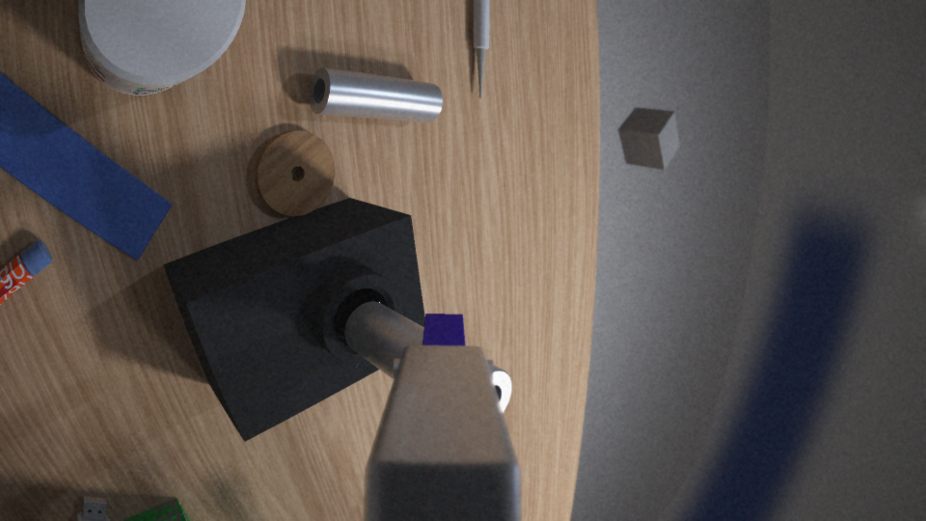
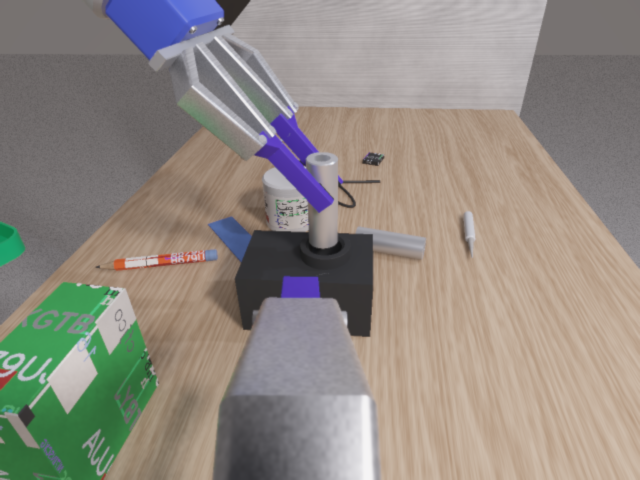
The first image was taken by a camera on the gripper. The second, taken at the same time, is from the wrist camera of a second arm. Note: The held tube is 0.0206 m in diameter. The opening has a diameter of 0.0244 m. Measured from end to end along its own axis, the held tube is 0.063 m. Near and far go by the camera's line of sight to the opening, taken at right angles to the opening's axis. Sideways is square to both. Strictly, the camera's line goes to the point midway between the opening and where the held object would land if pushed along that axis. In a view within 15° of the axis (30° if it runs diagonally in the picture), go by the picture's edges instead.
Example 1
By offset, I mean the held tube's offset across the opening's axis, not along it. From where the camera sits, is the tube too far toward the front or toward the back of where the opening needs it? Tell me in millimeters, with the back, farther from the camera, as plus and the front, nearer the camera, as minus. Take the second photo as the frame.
-0.9 mm

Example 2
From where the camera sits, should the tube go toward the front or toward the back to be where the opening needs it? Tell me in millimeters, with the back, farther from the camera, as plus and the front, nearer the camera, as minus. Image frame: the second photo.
+0.9 mm

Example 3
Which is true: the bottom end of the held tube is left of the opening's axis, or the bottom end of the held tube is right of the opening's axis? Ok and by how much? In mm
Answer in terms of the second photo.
Left, 1.3 mm
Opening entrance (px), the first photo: (364, 320)
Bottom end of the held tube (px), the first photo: (368, 327)
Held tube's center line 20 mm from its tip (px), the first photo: (399, 347)
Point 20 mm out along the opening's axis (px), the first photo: (395, 339)
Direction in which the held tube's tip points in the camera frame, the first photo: [-0.69, -0.25, 0.68]
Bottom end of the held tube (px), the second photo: (323, 240)
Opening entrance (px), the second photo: (325, 244)
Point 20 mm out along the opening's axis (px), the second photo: (324, 220)
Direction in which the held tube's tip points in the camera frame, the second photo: [0.02, 0.83, 0.56]
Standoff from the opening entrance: 4.1 mm
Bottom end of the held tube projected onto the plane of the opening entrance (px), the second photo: (323, 244)
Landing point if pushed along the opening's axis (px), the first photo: (362, 323)
